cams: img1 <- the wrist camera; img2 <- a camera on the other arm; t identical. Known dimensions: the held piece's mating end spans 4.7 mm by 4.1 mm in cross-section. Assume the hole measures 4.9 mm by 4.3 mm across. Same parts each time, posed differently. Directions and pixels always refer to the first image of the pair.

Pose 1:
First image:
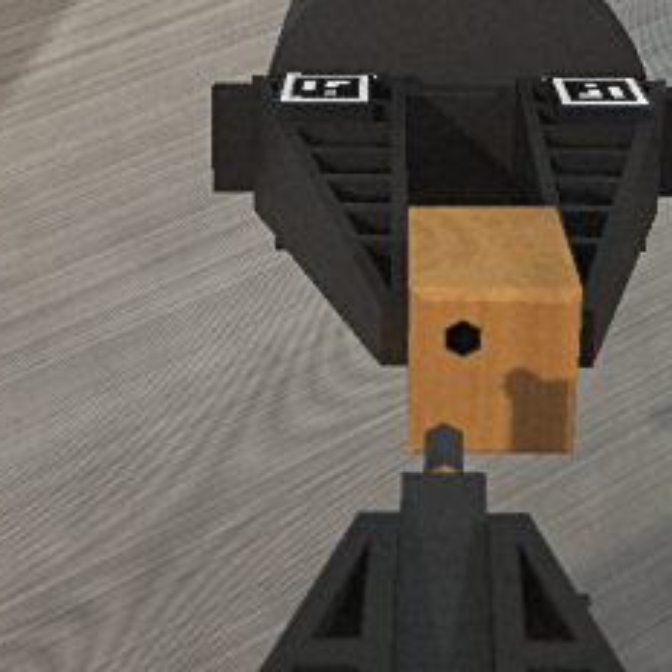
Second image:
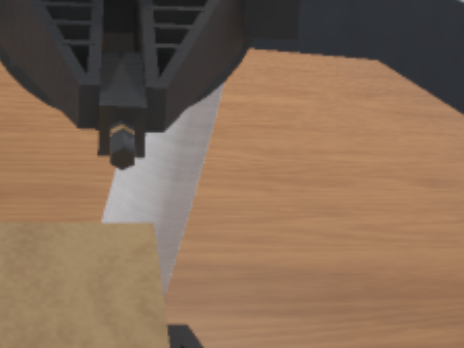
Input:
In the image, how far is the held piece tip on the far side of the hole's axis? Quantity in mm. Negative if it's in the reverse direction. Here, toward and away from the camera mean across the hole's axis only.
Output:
-0.9
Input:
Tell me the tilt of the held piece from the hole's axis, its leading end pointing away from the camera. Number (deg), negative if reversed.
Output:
-7.5
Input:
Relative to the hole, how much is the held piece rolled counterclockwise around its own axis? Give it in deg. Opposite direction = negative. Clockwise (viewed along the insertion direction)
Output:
+1.4
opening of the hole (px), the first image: [462, 338]
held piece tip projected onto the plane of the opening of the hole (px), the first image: [436, 334]

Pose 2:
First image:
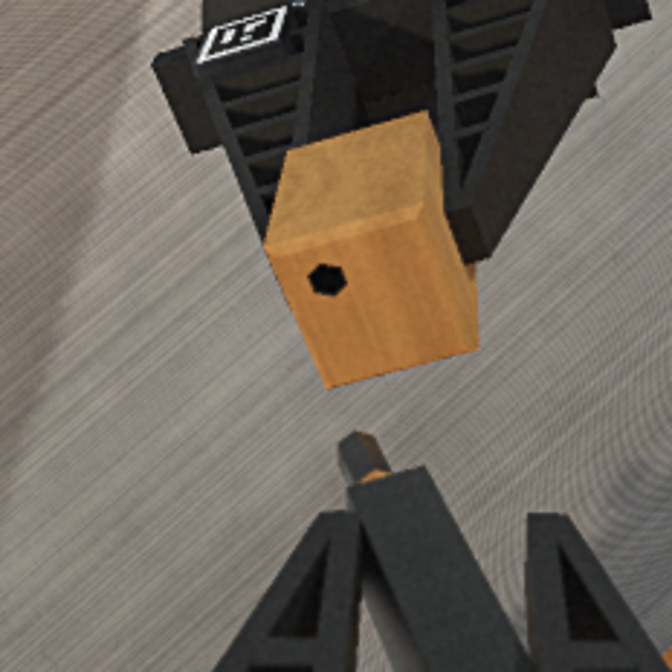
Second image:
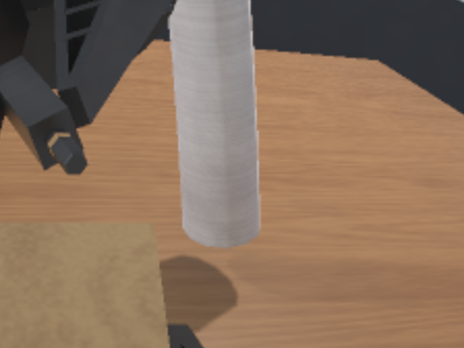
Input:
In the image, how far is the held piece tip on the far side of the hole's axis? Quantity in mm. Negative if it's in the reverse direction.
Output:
+1.7
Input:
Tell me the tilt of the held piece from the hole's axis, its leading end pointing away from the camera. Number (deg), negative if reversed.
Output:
+3.5
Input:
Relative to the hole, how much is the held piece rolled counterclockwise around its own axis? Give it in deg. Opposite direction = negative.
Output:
-18.3
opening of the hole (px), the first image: [327, 280]
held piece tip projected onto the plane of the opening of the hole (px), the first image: [369, 296]
